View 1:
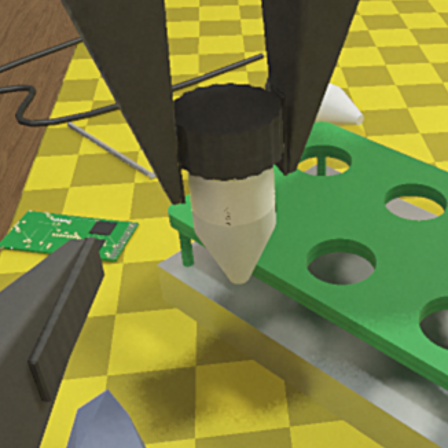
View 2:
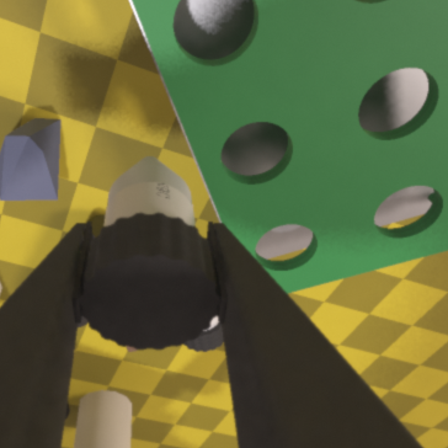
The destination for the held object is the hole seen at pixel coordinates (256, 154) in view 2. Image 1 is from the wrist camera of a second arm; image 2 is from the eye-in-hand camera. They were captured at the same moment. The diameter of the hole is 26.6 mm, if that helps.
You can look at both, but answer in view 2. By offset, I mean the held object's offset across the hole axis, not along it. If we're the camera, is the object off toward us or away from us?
toward us
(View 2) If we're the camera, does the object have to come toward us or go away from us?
away from us
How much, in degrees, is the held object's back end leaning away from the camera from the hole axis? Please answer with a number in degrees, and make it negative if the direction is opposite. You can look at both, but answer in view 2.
0
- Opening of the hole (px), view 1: (340, 260)
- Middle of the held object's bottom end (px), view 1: (239, 277)
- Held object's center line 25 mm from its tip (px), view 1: (234, 219)
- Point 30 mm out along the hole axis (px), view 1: (342, 194)
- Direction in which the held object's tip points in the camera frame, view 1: [-0.03, 0.82, 0.57]
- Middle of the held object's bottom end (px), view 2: (149, 164)
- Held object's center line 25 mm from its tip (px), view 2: (149, 204)
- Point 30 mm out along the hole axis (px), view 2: (276, 201)
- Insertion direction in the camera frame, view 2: [0.00, -0.56, 0.83]
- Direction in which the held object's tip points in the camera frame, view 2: [0.00, -0.56, 0.83]
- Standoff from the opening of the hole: 8 mm
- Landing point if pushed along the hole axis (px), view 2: (149, 153)
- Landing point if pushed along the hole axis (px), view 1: (240, 294)
